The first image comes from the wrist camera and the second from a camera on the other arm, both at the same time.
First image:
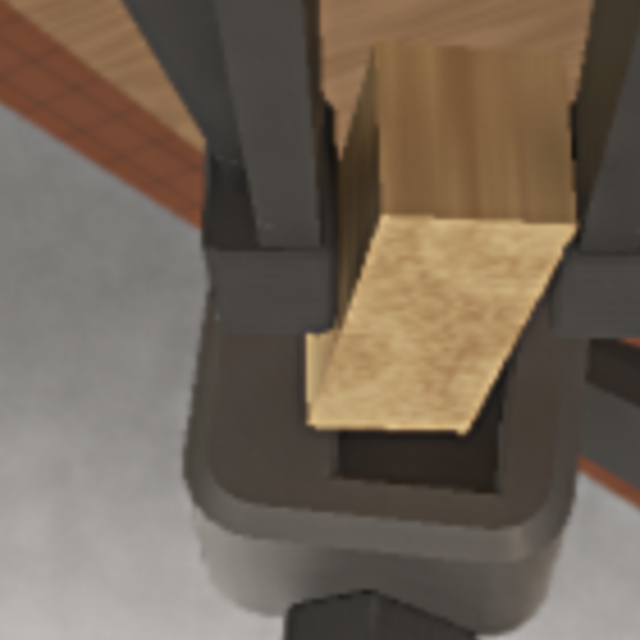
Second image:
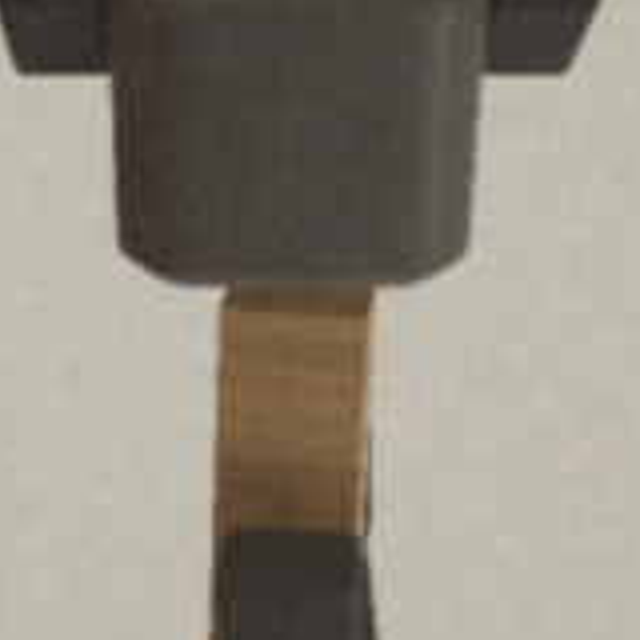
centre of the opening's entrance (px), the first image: (423, 403)
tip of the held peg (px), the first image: (385, 354)
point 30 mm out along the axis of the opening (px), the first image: (434, 255)
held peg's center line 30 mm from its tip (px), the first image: (453, 186)
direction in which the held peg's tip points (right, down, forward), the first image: [-0.18, 0.33, 0.93]
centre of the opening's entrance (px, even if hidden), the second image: (308, 219)
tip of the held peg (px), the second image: (301, 286)
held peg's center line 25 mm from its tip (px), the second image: (290, 519)
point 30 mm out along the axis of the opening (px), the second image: (303, 486)
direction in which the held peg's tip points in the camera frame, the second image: [0.03, -0.94, -0.35]
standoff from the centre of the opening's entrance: 9.2 mm
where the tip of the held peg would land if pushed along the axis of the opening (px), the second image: (303, 200)
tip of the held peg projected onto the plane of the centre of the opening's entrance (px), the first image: (383, 395)

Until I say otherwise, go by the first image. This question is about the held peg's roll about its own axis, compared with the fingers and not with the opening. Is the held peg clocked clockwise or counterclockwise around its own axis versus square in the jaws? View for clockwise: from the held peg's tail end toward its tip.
counterclockwise

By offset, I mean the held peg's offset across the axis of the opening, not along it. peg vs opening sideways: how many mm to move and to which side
3.6 mm, right

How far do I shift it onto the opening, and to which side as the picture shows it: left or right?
3.6 mm to the right

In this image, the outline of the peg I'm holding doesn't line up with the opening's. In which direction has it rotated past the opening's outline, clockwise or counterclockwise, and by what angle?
Counterclockwise, 8°.

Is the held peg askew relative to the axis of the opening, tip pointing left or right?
left

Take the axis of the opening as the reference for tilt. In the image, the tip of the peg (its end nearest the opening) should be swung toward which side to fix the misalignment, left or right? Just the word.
right

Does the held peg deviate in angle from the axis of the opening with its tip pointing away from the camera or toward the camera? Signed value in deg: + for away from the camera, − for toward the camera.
-1

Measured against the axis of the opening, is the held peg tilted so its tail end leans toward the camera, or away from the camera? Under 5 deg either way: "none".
none

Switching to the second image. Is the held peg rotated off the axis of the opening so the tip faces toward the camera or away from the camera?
away

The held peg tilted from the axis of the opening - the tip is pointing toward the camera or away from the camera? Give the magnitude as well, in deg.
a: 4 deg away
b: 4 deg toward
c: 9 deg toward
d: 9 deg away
d

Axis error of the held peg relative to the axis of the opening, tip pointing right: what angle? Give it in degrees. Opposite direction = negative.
+1

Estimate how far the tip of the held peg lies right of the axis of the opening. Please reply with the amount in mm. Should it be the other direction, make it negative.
-0.5

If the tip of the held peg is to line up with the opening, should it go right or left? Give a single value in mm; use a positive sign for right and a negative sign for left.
+0.5
